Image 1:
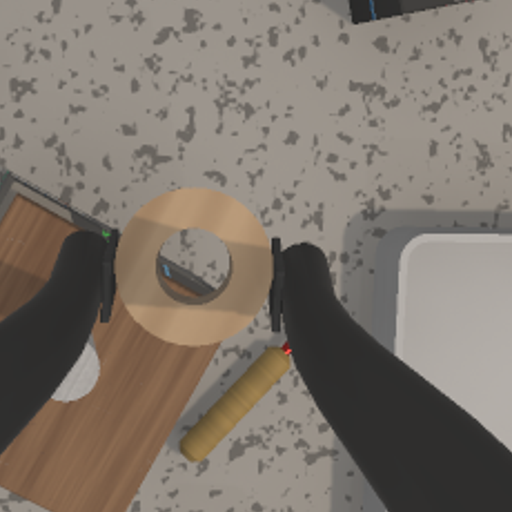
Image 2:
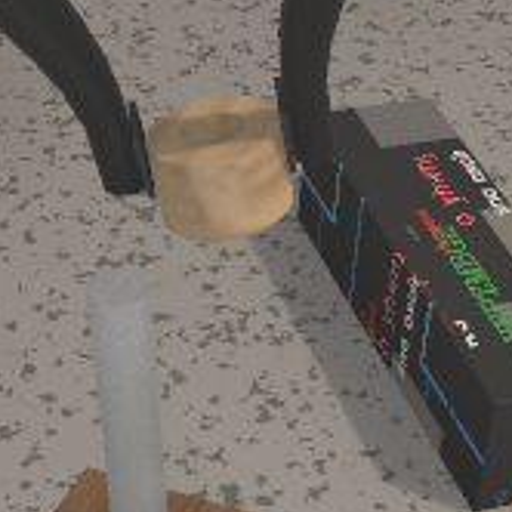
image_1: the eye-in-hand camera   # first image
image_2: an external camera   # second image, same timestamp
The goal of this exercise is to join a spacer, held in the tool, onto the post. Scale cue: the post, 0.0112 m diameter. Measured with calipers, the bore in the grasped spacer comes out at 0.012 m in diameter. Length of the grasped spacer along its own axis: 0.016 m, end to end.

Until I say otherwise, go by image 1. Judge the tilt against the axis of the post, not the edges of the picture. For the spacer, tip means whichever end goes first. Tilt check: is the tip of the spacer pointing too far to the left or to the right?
right

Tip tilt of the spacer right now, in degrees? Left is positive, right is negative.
-8°

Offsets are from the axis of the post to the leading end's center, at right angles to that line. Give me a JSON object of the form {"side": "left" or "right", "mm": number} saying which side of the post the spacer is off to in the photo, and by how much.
{"side": "right", "mm": 21}

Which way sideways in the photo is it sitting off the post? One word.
right

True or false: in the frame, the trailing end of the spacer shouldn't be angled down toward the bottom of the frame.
False

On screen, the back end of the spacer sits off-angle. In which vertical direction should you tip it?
Down

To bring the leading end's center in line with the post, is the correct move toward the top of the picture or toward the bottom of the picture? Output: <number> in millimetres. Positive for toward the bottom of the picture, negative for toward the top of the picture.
+18

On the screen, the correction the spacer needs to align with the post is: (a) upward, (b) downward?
(b) downward
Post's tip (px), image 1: (66, 368)
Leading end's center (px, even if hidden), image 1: (194, 261)
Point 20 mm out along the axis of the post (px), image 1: (69, 394)
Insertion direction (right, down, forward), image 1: [-0.16, -0.04, 0.99]
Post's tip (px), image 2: (117, 287)
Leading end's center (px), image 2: (228, 206)
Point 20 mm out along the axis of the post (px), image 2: (108, 189)
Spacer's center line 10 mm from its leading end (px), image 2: (218, 157)
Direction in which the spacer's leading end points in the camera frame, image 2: [0.15, 0.74, 0.65]
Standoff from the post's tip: 3 mm
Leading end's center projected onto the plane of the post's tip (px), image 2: (228, 221)
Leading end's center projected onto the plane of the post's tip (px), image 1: (191, 259)
